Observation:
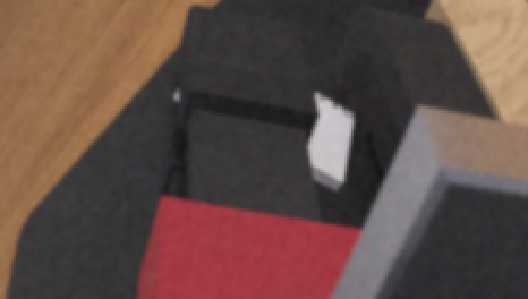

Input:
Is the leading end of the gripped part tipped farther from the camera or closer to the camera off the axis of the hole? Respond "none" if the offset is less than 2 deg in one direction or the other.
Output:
closer
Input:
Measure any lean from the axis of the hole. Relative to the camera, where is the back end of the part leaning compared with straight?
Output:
Away from the camera
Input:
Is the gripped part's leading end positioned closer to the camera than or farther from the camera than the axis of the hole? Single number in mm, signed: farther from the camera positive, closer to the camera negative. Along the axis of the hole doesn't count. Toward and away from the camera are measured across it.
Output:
6.4
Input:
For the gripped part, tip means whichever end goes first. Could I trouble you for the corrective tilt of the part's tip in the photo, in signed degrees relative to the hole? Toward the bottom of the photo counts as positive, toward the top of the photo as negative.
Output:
-20°
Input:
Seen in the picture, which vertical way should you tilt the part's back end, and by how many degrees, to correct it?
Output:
Down, 20°
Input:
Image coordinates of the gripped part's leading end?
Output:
(346, 151)
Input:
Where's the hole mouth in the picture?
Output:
(380, 176)
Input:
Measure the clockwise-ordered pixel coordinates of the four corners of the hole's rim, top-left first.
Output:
(369, 129), (397, 218), (392, 229), (364, 139)
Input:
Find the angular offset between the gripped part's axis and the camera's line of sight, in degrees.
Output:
78
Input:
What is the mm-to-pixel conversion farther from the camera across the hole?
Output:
2.2
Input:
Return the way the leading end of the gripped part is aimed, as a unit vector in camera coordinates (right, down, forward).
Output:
[0.87, 0.50, -0.01]
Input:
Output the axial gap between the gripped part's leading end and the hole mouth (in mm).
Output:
4.7
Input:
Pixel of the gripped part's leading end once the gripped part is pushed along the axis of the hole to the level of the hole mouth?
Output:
(370, 155)
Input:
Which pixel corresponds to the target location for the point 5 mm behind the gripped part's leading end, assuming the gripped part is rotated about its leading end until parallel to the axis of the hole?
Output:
(320, 147)
